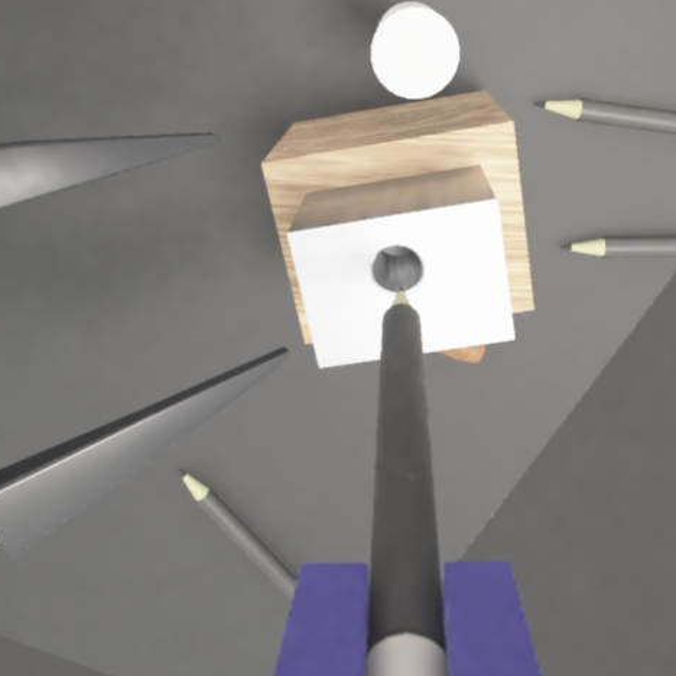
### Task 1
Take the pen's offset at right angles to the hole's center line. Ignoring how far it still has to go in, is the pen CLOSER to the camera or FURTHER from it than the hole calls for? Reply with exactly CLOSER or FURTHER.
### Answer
FURTHER

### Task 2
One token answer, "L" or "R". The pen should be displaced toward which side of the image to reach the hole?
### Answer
L

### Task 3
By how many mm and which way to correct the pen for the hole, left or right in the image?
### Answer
1.1 mm left

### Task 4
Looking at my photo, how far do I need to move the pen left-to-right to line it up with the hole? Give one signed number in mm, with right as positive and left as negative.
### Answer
-1.1 mm
